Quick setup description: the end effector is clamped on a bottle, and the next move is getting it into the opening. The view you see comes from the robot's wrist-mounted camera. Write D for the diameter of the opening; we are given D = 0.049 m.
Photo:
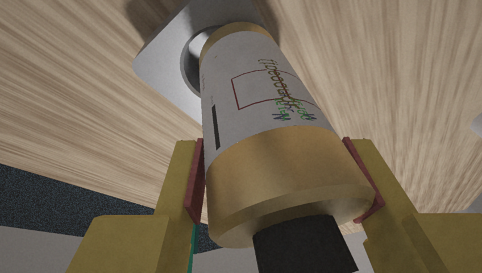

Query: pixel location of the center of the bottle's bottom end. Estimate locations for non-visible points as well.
x=238, y=64
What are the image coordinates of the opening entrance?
x=223, y=71
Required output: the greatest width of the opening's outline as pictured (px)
78
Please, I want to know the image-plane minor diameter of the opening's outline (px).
73
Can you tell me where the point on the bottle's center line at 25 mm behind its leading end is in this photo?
x=246, y=88
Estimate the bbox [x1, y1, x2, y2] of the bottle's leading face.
[202, 24, 273, 93]
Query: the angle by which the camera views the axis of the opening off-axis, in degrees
29
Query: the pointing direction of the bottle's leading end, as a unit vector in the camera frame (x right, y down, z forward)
[-0.17, -0.76, 0.63]
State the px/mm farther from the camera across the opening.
1.5
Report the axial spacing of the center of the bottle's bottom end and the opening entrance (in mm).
2
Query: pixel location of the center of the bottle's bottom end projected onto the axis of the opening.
x=223, y=73
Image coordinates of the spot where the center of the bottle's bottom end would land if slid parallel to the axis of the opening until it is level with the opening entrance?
x=238, y=62
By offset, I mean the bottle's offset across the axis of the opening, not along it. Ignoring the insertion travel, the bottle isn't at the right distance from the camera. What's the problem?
It's too close to the camera.
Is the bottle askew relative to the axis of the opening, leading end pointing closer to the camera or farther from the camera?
closer
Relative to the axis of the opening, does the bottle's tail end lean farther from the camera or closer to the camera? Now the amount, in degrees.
2 degrees farther
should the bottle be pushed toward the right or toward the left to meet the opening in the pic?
toward the left
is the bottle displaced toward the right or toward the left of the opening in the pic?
toward the right
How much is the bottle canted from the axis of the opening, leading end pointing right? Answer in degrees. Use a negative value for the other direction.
-5
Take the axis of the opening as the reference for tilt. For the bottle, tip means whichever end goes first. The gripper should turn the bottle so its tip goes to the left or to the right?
So the tip goes to the right.
